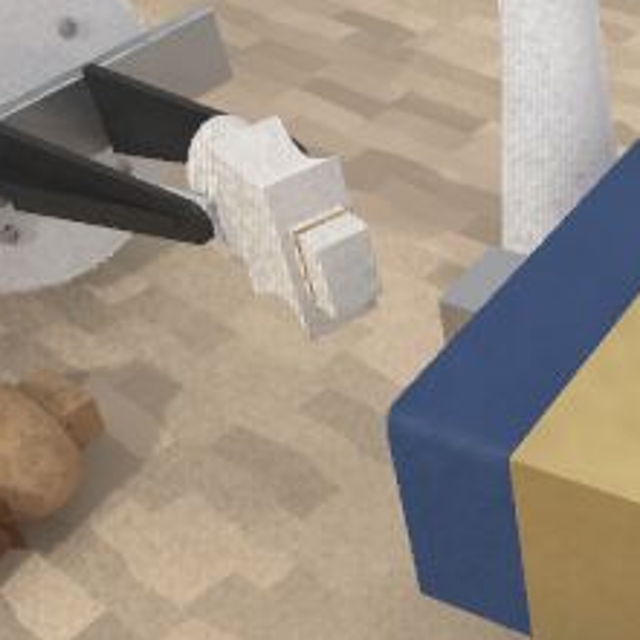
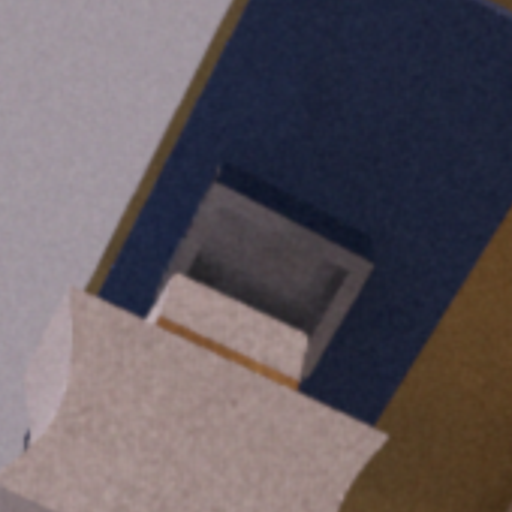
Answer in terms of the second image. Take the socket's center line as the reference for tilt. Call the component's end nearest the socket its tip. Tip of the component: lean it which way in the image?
Left

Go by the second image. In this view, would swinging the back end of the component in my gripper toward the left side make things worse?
Yes

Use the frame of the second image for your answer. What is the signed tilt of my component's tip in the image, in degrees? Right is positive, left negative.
3°

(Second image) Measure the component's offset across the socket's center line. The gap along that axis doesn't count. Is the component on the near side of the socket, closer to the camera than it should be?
Yes

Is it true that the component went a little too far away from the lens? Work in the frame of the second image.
No

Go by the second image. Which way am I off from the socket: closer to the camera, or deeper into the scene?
Closer to the camera.

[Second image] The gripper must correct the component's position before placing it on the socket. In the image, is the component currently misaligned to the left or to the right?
To the left

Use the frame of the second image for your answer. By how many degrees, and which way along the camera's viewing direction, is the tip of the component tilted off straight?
24° toward the camera

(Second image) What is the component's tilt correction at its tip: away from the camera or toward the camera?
The tip needs 24° away from the camera.
